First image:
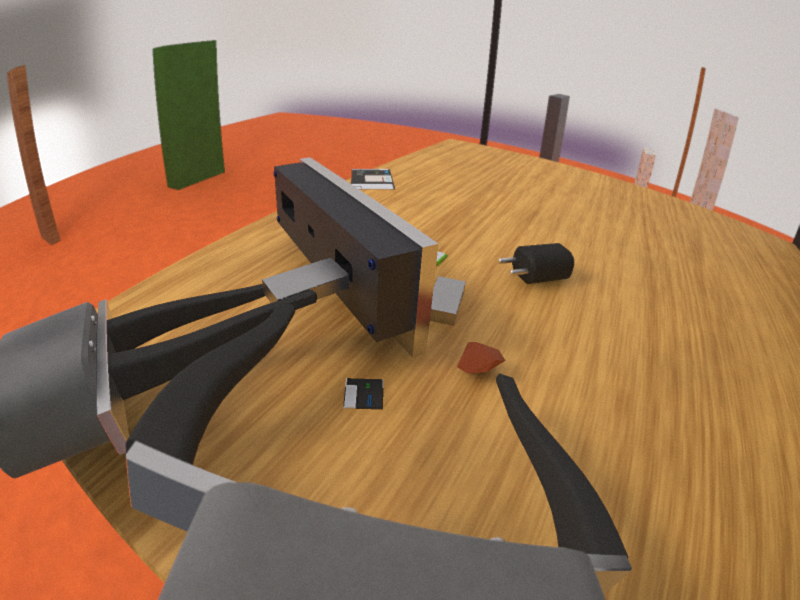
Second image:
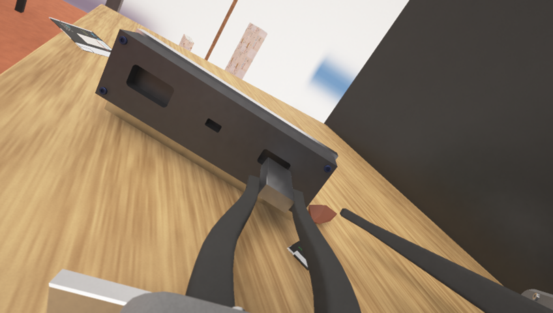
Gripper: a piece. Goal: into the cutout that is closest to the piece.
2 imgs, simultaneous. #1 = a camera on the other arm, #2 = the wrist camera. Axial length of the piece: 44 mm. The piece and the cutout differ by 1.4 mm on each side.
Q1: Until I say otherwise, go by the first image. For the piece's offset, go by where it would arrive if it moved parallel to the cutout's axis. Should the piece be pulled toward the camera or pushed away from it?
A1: pushed
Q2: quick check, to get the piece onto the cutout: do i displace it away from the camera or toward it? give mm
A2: away from the camera, 2 mm
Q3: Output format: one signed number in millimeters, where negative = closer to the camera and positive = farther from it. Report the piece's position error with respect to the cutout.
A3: -2
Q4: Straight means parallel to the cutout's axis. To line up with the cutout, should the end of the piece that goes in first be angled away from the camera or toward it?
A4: toward
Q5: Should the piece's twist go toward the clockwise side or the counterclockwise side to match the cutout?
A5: counterclockwise
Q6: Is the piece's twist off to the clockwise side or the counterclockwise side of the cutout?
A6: clockwise
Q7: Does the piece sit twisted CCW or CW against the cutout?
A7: It sits twisted 4° CW.
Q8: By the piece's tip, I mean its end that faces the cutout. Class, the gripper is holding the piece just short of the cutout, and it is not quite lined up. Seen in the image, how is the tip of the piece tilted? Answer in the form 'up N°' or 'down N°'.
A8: up 4°
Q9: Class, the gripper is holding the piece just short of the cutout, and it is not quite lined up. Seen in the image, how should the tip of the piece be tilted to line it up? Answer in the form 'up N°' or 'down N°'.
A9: down 4°
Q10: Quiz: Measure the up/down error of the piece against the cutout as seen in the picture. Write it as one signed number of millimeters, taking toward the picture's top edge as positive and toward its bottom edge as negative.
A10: -4 mm
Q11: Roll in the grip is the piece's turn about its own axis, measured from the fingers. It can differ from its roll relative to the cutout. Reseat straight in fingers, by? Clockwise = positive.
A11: -16°
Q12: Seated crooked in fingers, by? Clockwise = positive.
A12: +16°
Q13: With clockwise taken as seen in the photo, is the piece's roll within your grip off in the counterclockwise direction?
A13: No
